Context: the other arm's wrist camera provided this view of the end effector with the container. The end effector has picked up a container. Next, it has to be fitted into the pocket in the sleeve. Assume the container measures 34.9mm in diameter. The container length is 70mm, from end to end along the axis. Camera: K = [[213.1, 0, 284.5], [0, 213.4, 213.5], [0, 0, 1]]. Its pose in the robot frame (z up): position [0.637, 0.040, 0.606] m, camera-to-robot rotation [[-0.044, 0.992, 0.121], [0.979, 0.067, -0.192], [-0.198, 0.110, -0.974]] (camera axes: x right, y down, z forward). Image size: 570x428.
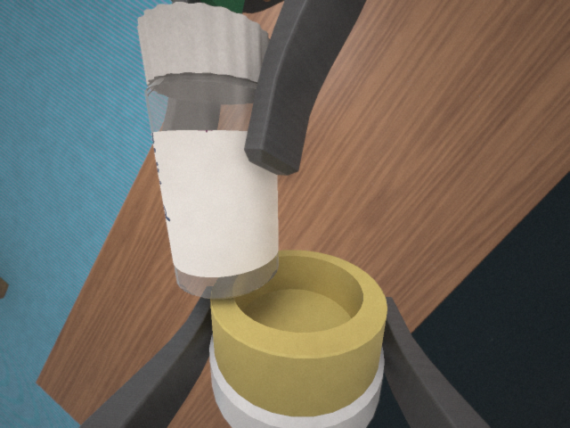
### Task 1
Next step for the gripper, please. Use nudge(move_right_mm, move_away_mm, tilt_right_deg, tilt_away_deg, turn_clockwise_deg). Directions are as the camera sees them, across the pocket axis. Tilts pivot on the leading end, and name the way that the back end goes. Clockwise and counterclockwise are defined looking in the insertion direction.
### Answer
nudge(23.5, -5.9, 2, 2, 0)

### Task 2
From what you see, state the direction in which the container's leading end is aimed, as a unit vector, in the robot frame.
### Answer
[0.99, 0.02, -0.17]

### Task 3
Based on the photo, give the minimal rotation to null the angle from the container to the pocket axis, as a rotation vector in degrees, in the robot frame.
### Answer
[0, -2, -1]

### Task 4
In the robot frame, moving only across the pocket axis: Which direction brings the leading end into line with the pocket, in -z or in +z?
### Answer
-z

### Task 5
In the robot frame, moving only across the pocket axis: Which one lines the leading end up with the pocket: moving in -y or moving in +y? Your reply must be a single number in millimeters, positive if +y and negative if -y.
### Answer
24

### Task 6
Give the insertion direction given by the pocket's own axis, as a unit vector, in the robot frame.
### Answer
[0.99, 0.00, -0.13]

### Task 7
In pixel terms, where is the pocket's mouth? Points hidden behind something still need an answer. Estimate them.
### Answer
(297, 283)

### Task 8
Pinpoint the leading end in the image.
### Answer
(230, 270)

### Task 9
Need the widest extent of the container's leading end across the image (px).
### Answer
90

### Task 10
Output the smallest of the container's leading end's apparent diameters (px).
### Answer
45

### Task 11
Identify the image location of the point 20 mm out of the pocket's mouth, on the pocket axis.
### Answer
(298, 228)

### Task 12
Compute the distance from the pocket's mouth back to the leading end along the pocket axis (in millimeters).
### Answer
2

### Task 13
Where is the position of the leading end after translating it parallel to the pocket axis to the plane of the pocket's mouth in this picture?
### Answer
(230, 277)

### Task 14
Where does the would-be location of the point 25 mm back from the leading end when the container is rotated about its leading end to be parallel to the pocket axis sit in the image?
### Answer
(227, 203)

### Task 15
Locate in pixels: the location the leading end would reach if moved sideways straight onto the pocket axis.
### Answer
(297, 276)

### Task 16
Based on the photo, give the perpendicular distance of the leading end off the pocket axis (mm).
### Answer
24
